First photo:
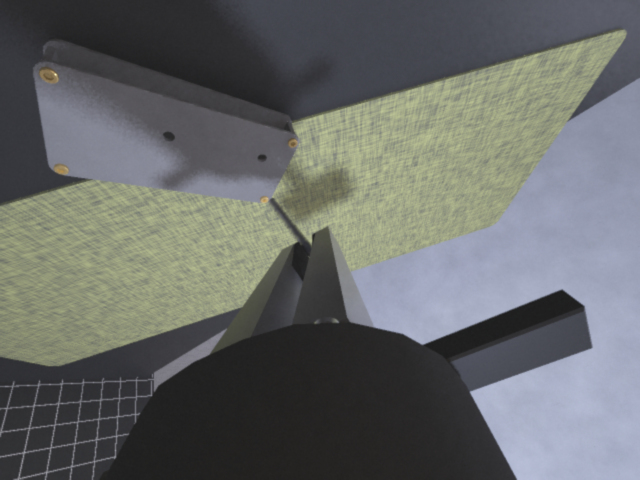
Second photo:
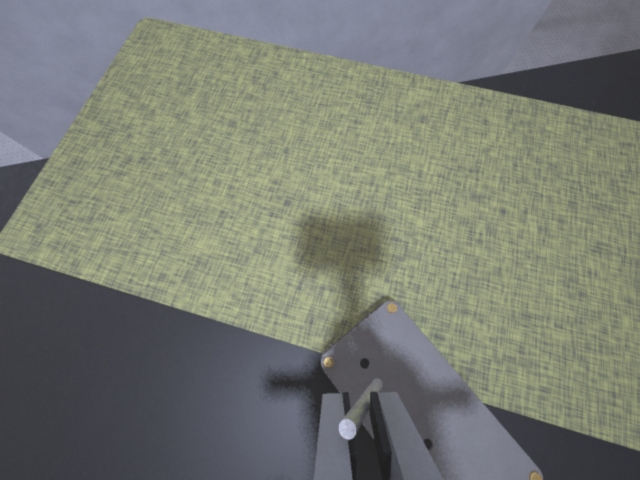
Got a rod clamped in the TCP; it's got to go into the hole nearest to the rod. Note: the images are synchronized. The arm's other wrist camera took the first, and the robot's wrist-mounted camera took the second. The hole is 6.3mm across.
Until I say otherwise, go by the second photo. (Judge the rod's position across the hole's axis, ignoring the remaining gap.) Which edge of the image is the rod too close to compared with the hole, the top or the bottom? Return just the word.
bottom
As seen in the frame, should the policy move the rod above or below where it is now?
Above
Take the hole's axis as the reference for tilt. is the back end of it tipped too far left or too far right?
left
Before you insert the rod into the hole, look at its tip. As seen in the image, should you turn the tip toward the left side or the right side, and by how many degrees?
The left side, 17 degrees
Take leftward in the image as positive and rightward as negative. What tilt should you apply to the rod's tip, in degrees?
17°
